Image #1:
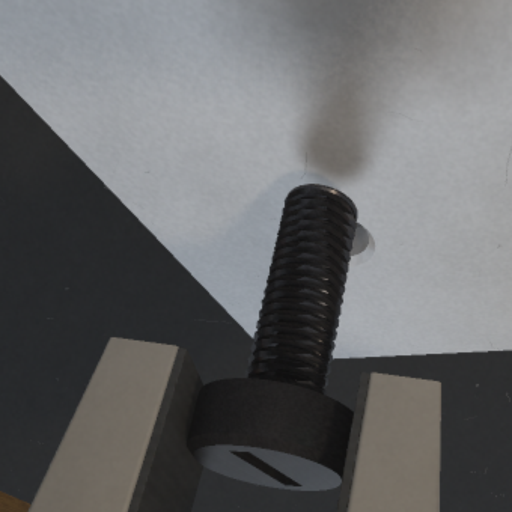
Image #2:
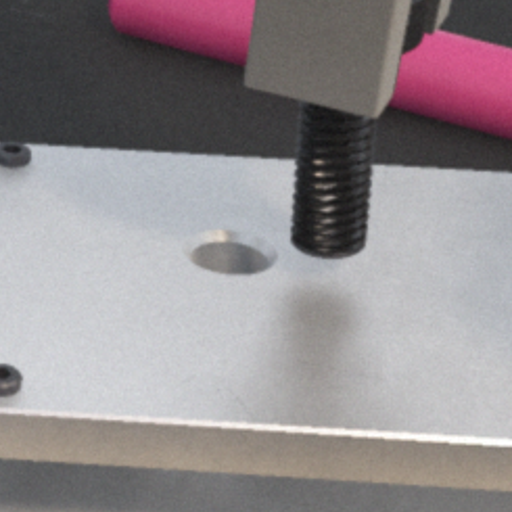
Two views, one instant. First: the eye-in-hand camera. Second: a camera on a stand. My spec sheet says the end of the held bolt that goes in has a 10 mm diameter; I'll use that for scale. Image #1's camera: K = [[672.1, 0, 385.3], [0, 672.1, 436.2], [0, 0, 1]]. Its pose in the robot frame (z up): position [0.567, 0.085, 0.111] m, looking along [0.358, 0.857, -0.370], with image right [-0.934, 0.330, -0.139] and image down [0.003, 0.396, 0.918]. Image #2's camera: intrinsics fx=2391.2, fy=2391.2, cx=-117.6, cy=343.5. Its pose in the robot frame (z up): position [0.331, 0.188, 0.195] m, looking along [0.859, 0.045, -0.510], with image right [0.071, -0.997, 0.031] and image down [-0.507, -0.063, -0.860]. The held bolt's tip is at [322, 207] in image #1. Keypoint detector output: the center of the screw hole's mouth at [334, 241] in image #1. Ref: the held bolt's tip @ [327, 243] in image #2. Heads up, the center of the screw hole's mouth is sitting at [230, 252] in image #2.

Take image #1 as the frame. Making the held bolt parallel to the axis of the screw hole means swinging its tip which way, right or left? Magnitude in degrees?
right, 1 degree
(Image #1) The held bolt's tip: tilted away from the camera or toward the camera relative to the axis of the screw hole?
toward
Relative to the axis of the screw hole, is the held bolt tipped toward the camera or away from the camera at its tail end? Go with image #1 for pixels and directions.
away
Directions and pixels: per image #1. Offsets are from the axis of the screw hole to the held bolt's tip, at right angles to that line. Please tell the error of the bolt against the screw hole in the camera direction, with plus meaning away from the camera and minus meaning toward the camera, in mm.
-12.3 mm
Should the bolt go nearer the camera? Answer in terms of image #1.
No
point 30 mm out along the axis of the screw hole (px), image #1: [297, 422]
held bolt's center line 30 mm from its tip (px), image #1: [278, 419]
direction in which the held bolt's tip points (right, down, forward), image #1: [0.14, -0.94, 0.32]
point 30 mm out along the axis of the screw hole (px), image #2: [255, 41]
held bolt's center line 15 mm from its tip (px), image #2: [336, 136]
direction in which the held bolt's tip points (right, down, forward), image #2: [0.02, 0.87, 0.49]
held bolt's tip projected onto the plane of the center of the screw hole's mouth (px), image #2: [323, 273]
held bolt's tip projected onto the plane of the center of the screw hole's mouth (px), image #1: [327, 181]
